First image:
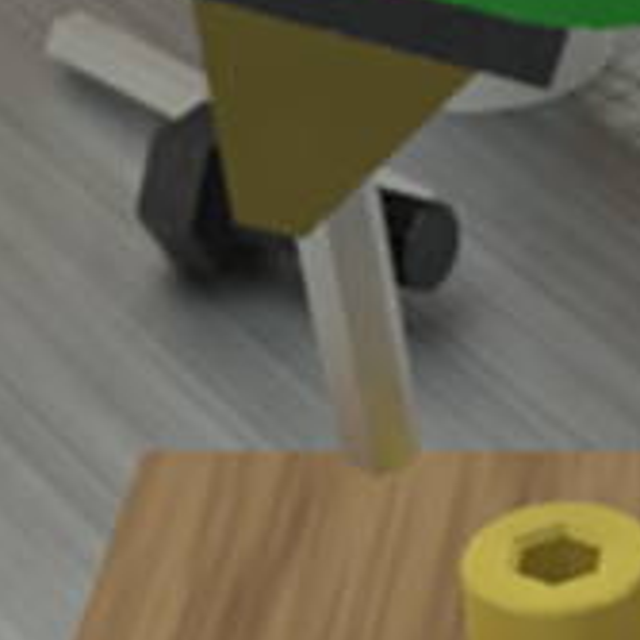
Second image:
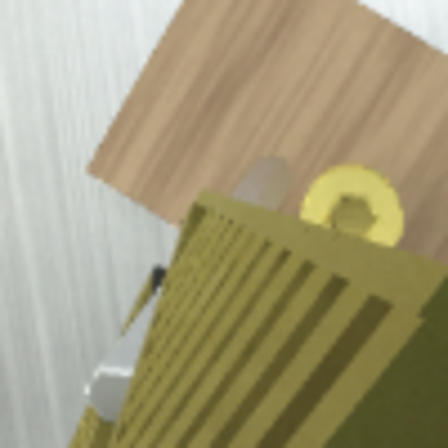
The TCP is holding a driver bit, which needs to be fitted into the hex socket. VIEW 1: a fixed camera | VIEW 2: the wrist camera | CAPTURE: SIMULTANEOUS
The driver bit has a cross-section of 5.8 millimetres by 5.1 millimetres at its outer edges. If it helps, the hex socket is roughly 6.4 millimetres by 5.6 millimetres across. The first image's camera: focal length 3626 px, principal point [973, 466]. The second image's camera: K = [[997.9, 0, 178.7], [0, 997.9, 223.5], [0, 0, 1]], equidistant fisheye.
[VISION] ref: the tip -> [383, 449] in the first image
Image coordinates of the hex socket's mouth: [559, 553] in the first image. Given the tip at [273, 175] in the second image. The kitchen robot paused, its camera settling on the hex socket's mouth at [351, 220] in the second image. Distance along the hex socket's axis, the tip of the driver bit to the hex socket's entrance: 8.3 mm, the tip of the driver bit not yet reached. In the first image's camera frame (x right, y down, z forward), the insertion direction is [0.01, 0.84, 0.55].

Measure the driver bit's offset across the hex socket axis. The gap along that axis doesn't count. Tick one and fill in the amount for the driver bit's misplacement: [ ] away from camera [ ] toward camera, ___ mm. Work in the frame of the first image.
Away from camera, 3 mm

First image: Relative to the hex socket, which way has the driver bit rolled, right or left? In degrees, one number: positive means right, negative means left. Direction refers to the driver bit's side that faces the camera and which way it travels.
-1

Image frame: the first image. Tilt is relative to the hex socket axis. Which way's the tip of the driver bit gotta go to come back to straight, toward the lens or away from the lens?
Toward

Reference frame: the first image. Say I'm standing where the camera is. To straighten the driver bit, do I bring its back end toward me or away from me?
Away

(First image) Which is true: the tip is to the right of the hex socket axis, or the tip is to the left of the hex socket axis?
Left

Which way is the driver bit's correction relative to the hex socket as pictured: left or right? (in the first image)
Right

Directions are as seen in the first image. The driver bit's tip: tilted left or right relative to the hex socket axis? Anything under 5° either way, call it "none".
none

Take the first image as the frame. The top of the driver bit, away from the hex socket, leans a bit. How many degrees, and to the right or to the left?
3° to the left
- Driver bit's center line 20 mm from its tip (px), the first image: [343, 245]
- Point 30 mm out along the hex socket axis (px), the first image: [527, 177]
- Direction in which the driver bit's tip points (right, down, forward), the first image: [0.01, 0.66, 0.75]
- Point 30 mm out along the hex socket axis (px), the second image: [350, 258]
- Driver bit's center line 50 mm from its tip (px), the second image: [135, 373]
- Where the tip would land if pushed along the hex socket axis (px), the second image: [278, 169]
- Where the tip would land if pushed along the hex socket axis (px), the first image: [394, 548]
